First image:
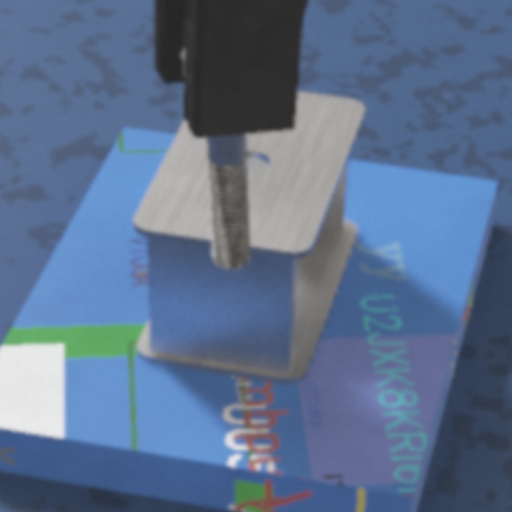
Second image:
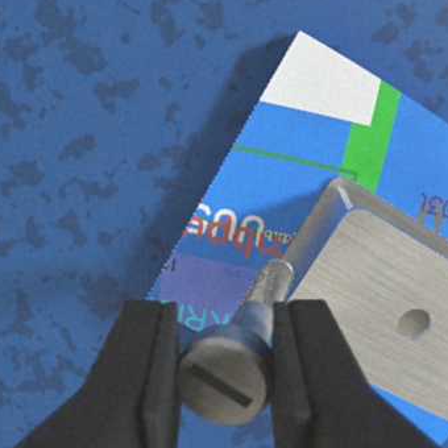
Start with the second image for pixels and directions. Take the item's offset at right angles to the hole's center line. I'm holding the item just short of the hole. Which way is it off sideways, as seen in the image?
Left.

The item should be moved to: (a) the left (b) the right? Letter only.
b

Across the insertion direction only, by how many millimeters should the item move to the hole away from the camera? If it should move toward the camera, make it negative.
+25.0 mm

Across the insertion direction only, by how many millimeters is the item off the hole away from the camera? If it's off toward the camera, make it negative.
-25.0 mm

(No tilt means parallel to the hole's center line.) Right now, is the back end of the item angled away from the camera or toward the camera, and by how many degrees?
Toward the camera, 7 degrees

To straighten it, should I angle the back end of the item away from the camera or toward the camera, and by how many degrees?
Away from the camera, 7 degrees

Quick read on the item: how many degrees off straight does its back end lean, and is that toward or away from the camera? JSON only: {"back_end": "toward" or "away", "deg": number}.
{"back_end": "toward", "deg": 7}

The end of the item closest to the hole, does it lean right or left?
It leans right.

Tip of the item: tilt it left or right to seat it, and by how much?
Left by 7°
